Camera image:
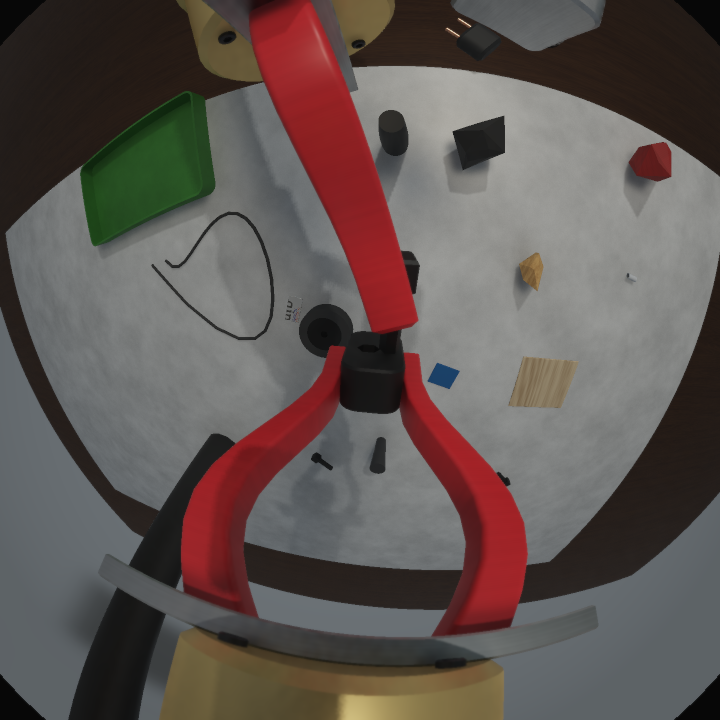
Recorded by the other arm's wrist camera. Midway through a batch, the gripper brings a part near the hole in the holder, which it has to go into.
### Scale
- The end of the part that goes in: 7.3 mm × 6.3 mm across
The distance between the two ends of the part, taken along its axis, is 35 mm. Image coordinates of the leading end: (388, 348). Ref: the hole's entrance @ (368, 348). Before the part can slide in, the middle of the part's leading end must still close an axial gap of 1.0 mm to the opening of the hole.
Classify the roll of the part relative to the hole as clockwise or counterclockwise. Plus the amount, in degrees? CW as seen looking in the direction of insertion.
7 degrees counterclockwise

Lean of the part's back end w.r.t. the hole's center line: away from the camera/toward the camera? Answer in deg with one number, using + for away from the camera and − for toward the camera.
-16

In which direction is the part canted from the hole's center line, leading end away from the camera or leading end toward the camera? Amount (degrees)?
16 degrees away

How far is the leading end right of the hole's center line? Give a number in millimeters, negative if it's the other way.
7
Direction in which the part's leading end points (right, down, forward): [-0.05, 0.77, 0.64]
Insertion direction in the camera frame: [-0.07, 0.91, 0.41]
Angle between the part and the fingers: 23 degrees
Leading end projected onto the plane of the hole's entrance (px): (388, 351)
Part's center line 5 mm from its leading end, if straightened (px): (390, 335)
